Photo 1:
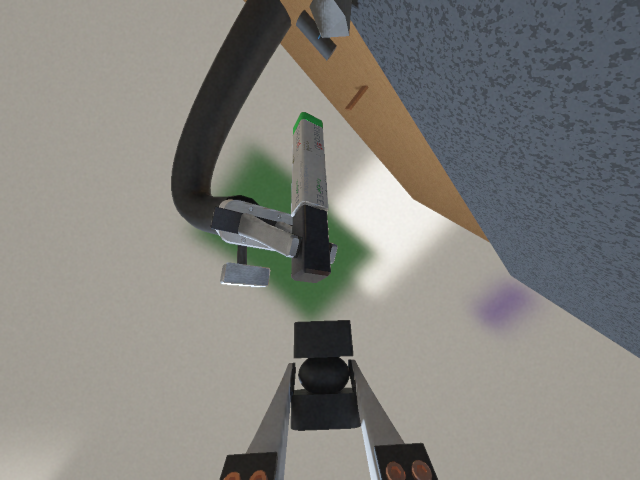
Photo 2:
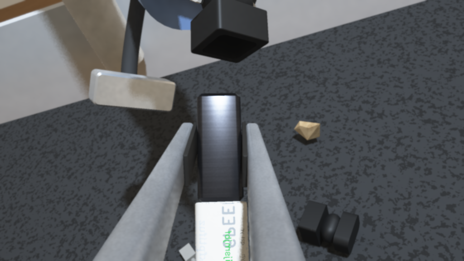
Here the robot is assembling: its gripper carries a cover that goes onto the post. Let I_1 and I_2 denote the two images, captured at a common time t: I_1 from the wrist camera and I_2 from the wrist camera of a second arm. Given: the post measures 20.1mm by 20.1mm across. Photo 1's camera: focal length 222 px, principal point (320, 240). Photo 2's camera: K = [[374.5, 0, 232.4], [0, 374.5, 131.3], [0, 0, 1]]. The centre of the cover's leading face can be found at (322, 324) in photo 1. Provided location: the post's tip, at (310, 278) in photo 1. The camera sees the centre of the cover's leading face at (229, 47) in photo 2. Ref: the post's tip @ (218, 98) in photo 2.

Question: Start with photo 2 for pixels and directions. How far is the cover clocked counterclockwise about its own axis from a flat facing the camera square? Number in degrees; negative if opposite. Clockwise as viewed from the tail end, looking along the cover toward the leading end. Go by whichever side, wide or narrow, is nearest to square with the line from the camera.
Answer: 32.8
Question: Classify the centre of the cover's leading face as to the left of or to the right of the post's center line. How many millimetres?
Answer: Right, 6 mm
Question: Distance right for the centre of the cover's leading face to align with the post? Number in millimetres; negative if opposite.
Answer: -6
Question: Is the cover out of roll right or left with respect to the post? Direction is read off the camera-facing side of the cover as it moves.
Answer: Right
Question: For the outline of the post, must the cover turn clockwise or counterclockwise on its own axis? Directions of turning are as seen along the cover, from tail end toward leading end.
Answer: Clockwise
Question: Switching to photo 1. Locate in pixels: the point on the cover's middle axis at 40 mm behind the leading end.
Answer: (325, 410)
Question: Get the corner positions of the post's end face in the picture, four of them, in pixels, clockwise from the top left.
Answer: (293, 280), (305, 272), (328, 276), (316, 283)
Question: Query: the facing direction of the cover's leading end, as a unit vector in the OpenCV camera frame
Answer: [-0.03, -0.88, 0.47]
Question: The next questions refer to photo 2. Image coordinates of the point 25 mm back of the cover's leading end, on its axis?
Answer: (227, 3)
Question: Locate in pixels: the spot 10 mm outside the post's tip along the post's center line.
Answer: (217, 79)
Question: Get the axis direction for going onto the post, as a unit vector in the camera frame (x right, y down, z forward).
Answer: [0.03, 0.97, -0.22]
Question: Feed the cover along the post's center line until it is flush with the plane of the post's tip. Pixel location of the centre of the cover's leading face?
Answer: (230, 99)
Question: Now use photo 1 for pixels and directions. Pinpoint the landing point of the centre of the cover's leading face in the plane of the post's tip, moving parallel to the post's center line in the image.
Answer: (320, 278)
